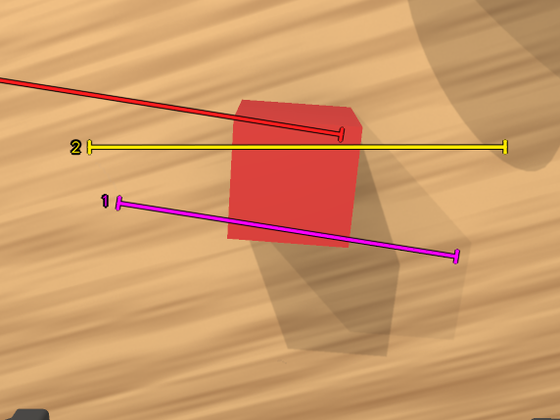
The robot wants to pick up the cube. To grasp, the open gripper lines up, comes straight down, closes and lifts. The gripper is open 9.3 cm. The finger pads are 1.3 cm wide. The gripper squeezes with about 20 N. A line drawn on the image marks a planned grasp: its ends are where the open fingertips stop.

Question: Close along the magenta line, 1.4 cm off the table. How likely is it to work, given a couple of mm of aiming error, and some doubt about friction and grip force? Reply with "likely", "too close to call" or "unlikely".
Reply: likely
